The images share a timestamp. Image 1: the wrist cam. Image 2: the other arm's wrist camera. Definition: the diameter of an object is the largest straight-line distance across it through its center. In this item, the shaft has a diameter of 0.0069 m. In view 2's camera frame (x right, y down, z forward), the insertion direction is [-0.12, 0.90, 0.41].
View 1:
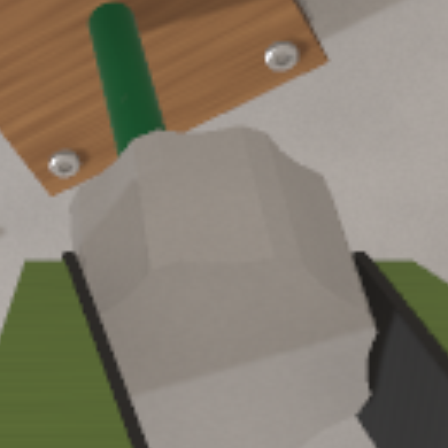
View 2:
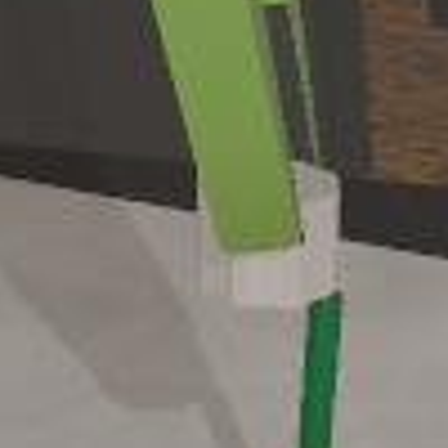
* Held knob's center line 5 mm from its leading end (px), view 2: [267, 258]
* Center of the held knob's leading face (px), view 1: [197, 228]
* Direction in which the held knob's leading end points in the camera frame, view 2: [-0.09, 0.88, 0.48]
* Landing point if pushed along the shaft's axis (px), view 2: [266, 287]
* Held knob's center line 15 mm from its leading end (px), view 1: [215, 323]
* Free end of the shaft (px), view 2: [326, 293]

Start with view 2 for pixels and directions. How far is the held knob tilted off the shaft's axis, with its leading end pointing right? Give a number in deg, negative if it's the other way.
+2
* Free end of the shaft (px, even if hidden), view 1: [182, 300]
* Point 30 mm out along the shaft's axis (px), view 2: [337, 147]

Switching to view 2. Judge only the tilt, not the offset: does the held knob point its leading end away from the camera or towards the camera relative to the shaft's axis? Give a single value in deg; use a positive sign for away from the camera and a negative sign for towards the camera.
+4
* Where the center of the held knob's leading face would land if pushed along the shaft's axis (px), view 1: [195, 221]
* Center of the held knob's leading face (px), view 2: [267, 281]

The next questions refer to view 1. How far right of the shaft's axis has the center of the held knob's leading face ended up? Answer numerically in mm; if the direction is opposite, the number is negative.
+4

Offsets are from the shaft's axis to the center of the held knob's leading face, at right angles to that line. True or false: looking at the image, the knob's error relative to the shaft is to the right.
True

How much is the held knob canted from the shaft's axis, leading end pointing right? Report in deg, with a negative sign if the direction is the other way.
+3
